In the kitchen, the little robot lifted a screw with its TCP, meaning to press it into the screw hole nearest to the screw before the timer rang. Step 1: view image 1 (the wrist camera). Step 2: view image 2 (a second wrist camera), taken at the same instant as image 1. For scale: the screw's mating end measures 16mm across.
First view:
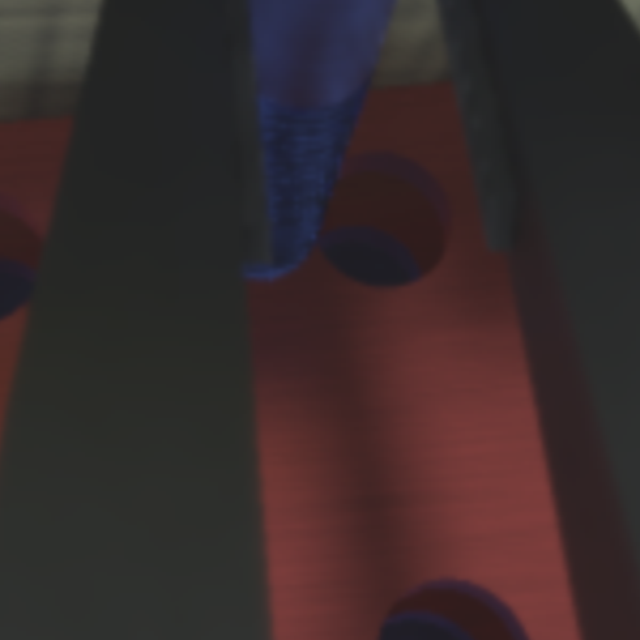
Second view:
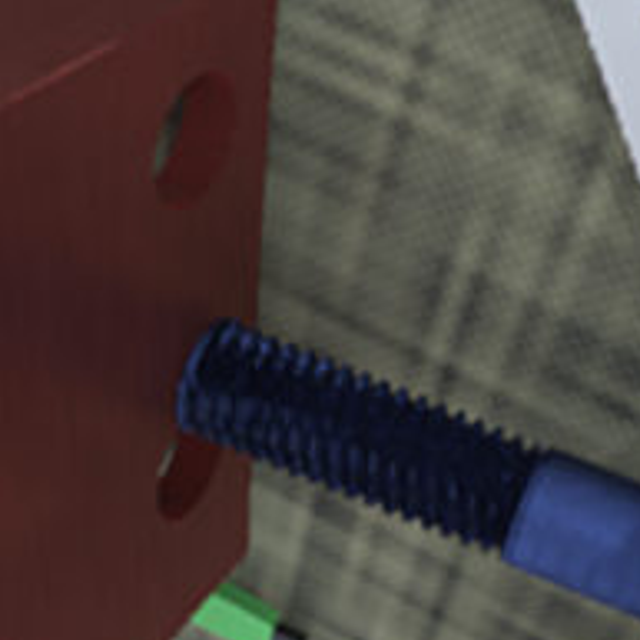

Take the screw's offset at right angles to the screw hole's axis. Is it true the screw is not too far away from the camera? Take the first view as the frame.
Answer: Yes
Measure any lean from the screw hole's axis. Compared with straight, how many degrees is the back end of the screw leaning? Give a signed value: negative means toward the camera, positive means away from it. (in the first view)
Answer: +6°
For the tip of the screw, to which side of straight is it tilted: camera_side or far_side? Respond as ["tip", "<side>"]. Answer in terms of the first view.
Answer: ["tip", "camera_side"]
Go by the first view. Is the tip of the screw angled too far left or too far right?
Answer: Too far left
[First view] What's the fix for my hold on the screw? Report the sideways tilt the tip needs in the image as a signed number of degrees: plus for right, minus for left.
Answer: 2°
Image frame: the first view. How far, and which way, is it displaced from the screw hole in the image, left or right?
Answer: 14.6 mm left
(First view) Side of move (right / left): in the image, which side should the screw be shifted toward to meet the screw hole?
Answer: Right
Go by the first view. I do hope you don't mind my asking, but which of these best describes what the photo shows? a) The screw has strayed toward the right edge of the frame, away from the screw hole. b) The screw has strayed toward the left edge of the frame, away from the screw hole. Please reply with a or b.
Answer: b
